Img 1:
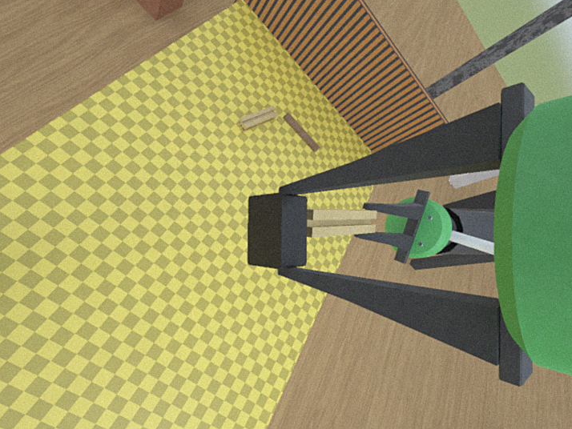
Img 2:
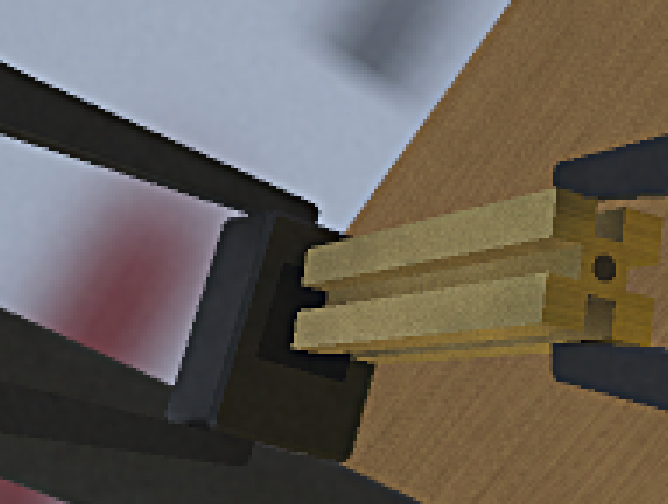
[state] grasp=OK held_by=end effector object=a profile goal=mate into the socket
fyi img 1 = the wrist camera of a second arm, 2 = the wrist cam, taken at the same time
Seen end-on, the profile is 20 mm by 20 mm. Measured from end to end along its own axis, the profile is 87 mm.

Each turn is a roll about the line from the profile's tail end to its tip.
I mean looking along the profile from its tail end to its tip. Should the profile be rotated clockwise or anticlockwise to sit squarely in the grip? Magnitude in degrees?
11° anticlockwise
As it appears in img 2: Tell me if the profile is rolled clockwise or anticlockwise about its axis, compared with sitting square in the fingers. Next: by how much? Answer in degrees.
11° clockwise
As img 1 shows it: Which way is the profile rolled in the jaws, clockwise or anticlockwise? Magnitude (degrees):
11° anticlockwise
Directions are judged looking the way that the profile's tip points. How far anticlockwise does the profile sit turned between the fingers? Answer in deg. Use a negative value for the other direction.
-11
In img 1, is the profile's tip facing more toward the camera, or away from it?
toward
